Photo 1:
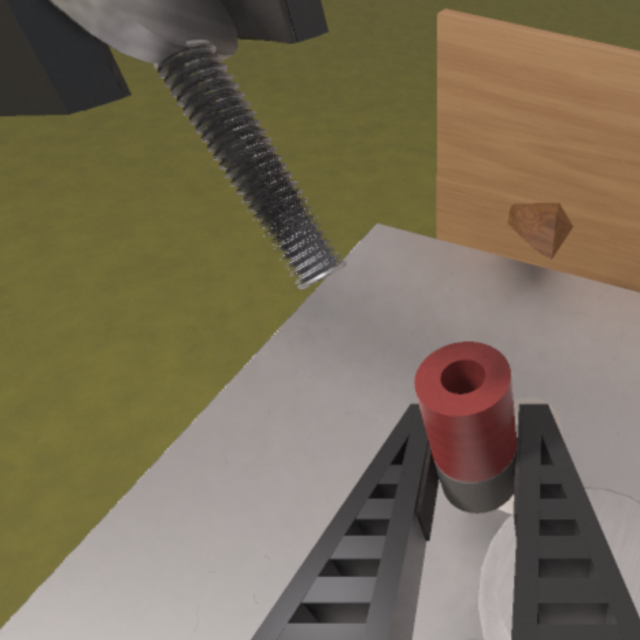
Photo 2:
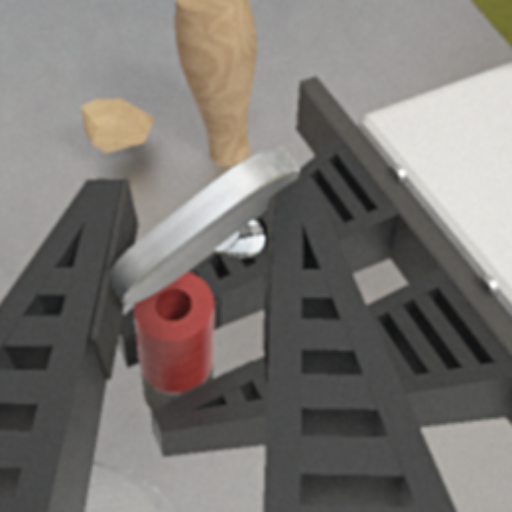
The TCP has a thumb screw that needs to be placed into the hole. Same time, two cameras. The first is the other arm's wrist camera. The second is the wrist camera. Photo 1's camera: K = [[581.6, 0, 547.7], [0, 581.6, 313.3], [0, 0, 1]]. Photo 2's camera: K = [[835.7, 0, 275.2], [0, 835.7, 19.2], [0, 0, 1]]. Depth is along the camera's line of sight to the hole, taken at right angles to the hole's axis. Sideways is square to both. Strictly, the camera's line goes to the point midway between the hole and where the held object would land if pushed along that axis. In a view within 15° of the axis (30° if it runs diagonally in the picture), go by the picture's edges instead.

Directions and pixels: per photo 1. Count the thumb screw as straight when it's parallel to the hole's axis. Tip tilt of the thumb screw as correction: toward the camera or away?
As correction, the tip should be tilted 32.2° away from the camera.
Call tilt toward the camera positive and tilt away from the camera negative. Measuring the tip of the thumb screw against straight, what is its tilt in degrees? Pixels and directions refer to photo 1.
+32.2°
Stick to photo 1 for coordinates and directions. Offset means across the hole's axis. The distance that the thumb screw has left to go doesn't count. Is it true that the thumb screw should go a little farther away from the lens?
Yes
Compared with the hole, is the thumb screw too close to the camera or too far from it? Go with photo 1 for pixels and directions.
Too close
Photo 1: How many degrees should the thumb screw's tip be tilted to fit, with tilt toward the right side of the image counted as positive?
-15.7°
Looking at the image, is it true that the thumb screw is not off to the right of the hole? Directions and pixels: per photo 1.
Yes
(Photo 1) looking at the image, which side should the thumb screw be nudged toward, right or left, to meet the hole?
right
